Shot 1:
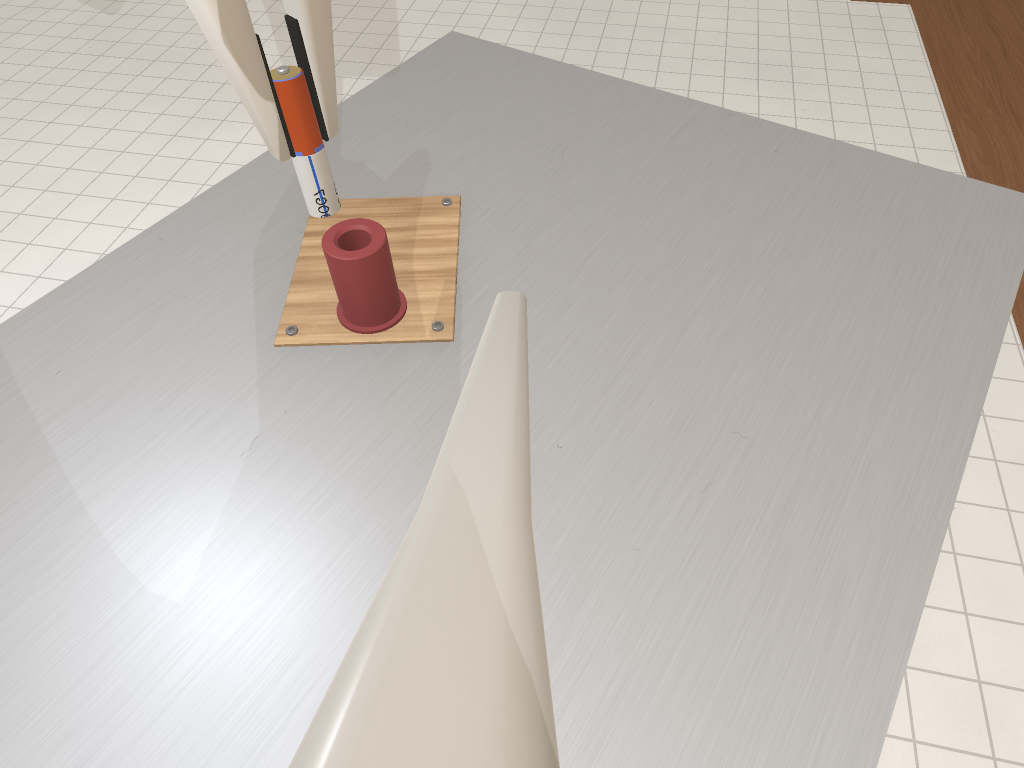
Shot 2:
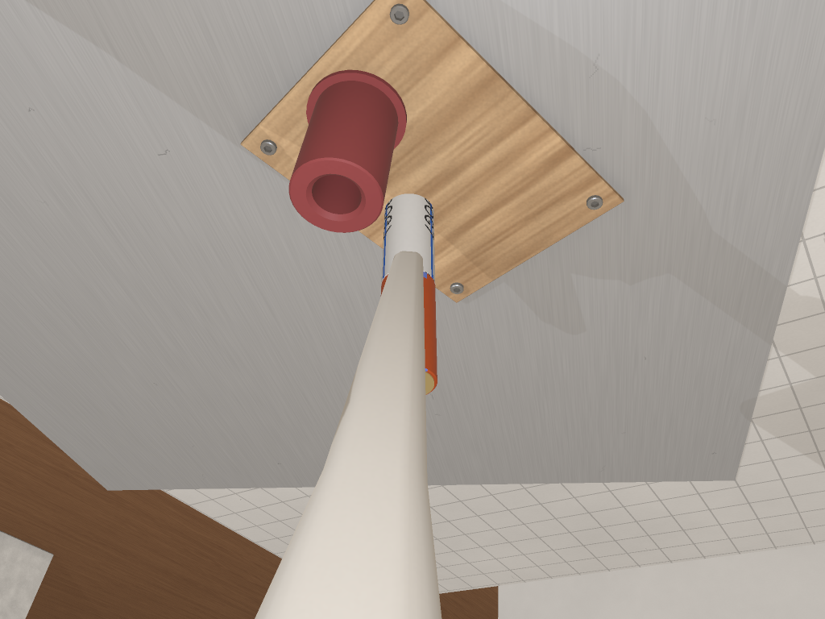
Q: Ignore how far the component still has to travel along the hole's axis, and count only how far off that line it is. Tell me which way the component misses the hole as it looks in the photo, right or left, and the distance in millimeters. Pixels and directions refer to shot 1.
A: Left, 6.4 millimeters
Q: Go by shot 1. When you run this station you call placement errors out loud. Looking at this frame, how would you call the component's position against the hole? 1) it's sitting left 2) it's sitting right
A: 1
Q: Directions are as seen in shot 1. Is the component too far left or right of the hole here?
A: left
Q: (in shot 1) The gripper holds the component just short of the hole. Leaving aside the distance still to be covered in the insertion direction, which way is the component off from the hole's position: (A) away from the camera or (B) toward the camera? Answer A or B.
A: A
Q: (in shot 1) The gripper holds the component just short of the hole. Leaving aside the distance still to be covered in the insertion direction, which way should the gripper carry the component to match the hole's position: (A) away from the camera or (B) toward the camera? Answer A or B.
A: B
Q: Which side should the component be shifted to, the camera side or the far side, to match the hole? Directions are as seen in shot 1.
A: The camera side, 14.8 mm.
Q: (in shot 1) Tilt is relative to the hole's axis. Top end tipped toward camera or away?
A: away
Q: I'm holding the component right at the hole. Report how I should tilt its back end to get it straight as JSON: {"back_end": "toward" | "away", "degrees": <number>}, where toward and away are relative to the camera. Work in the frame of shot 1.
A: {"back_end": "toward", "degrees": 5.3}
